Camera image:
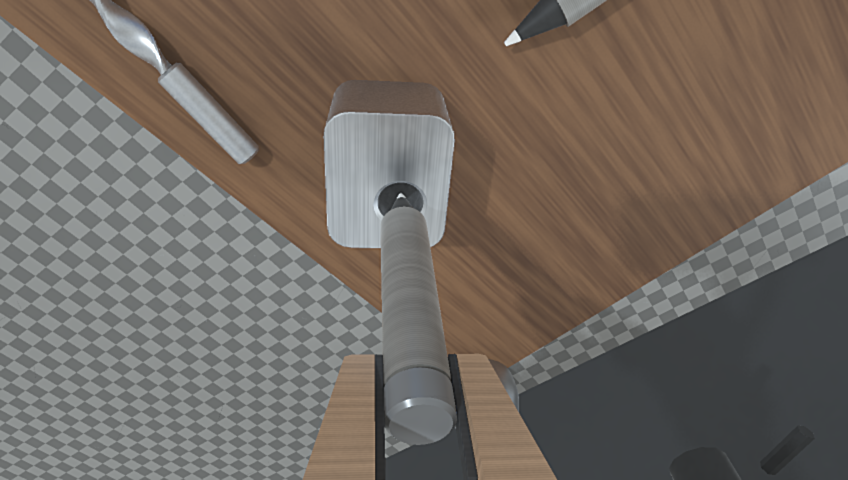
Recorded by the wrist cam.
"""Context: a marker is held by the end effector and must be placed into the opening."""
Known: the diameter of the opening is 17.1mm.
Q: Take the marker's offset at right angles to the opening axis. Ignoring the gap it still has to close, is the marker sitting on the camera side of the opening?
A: Yes
